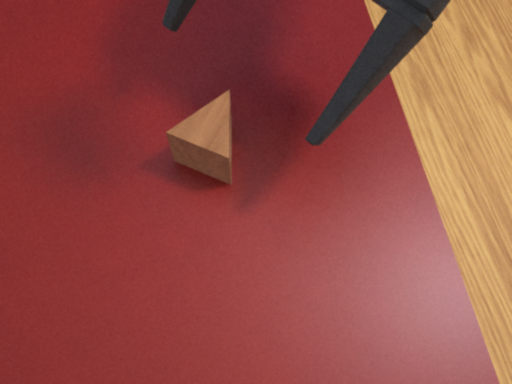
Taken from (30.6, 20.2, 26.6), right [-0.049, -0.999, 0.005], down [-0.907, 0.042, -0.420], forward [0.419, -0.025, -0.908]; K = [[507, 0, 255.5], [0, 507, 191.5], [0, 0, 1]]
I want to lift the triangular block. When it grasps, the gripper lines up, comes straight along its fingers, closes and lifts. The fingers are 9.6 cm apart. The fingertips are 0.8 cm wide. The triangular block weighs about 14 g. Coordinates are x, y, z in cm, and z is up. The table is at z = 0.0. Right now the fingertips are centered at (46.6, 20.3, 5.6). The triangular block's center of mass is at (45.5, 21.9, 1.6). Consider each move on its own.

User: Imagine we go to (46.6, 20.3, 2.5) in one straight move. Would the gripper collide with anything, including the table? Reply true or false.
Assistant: false

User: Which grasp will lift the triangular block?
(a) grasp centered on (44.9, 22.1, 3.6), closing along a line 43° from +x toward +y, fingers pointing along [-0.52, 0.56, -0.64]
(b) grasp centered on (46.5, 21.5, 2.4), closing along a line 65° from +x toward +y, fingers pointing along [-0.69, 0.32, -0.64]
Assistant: (b)

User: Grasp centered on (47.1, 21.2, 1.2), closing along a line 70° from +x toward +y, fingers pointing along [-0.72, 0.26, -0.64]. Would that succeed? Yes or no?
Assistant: Yes

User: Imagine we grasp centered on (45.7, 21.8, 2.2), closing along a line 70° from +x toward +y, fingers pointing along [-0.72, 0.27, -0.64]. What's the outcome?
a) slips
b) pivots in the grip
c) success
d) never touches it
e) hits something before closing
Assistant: c

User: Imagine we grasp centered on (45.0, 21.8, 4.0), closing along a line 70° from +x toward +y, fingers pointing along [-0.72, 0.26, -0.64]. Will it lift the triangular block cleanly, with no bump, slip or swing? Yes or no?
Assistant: No

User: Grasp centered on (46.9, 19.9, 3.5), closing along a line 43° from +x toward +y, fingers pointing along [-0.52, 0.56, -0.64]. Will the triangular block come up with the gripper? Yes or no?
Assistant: No

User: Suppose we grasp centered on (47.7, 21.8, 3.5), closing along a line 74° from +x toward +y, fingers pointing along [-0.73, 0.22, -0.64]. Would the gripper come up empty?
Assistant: Yes.

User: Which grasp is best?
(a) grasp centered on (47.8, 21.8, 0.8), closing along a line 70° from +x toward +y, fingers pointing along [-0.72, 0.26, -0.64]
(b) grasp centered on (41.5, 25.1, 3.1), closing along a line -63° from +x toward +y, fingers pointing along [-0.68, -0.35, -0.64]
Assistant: (a)

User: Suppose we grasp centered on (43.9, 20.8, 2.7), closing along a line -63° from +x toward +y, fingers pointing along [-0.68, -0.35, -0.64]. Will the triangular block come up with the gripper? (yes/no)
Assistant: no

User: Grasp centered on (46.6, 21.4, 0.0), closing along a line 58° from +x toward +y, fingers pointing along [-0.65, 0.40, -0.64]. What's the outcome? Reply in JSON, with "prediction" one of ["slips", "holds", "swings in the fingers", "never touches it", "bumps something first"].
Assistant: {"prediction": "bumps something first"}
